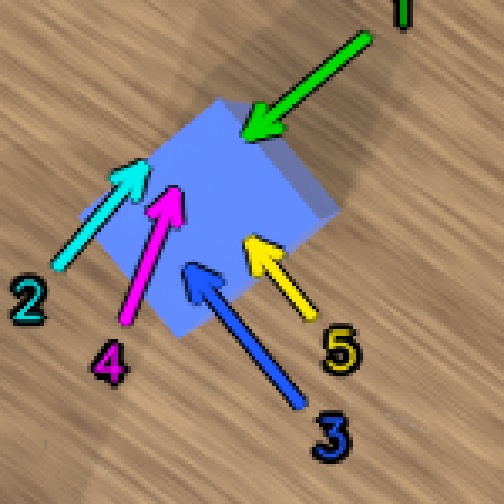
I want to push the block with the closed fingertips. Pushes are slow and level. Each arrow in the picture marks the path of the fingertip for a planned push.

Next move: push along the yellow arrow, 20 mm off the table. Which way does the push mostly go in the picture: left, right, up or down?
up

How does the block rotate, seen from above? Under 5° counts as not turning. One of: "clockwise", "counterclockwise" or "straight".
straight
